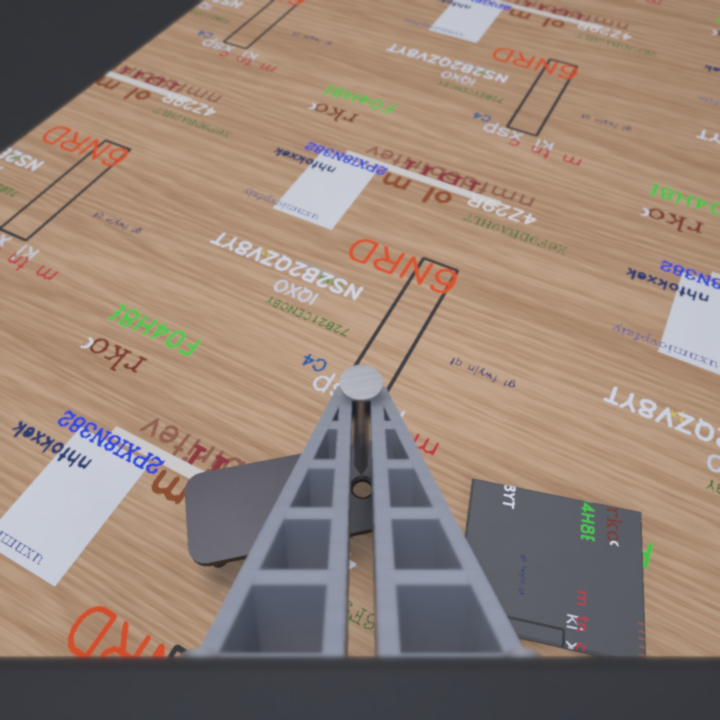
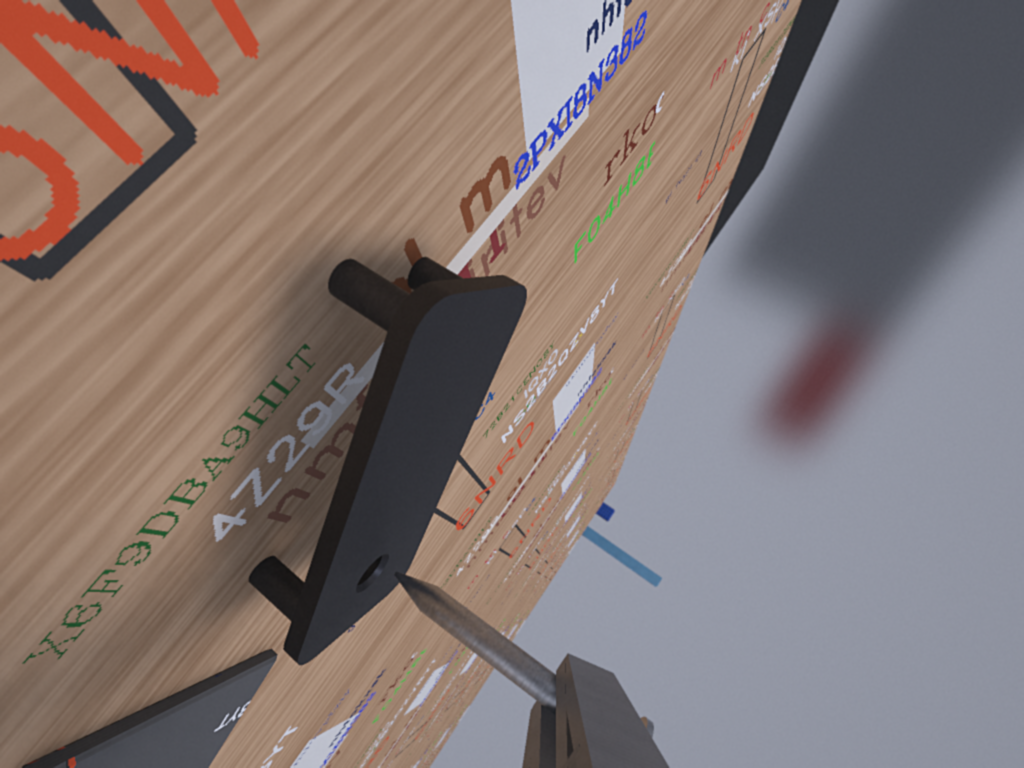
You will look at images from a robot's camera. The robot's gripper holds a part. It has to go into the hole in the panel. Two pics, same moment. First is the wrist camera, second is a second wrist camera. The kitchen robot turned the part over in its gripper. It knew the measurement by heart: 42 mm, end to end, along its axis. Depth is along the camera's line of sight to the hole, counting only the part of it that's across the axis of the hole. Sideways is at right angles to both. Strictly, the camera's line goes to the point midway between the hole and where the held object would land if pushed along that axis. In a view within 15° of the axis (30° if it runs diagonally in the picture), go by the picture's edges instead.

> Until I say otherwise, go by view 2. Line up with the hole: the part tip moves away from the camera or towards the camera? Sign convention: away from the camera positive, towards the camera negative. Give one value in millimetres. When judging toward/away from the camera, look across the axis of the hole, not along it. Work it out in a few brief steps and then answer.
View 2: tip at (395, 573), hole at (372, 572)
View 1: tip at (361, 473), hole at (362, 486)
Let g be the gap along the axis, d the offset away from view 2's camera, and s the offset downward in view 2
s ≈ -2.0 mm
In view 2 it looks 2.7 mm out along the axis: 0.96 g + 0.29 d = 2.7
In view 1 it looks 3.6 mm out along the axis: 0.4 g + 0.74 d - 0.55 s = 3.6
Solving: g = 2.1 mm, d = 2.2 mm
Answer: -2.2
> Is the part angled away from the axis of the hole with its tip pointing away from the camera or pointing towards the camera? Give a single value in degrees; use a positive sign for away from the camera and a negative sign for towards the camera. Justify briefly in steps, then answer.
If it were straight, the part would be seen about 75° from end-on
It's seen about 78° from end-on
Its tail end leans 78 - 75 = 3° away from the camera, so its tip points towards the camera
Answer: -3
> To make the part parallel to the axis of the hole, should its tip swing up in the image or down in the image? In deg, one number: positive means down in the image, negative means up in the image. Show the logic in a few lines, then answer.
Tip at (395, 573)
20 mm back along its center line: (501, 653)
If it were straight, that would be at (498, 658)
The difference has a component of 5.9 px up in the image
At about 7.42 px/mm, that's 5.9 / 7.42 = 0.8 mm
Its tail end leans asin(0.8 / 20) = 2° that way, so its tip points down in the image
Answer: -2
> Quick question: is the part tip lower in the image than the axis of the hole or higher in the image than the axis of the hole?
Higher
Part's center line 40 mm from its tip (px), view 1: (361, 388)
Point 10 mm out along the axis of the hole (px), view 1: (362, 471)
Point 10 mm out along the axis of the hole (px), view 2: (422, 614)
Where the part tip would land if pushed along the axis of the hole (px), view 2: (384, 564)
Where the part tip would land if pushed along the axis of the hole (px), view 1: (361, 477)
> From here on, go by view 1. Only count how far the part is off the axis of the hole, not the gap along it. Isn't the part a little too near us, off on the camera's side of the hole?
No
